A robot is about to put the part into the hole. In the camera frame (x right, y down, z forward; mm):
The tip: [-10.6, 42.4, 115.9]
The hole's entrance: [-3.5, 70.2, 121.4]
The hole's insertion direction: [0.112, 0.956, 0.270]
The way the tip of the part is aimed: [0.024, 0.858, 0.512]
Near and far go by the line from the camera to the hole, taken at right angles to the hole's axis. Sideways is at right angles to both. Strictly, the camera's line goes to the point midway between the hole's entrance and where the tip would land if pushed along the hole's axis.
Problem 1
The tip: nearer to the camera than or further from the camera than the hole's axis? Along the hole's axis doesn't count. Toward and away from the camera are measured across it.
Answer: further
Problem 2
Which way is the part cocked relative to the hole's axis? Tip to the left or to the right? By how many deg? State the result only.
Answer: 2° left
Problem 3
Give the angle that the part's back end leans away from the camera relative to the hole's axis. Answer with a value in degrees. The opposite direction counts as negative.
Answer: -16
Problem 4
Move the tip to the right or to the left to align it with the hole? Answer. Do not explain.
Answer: right
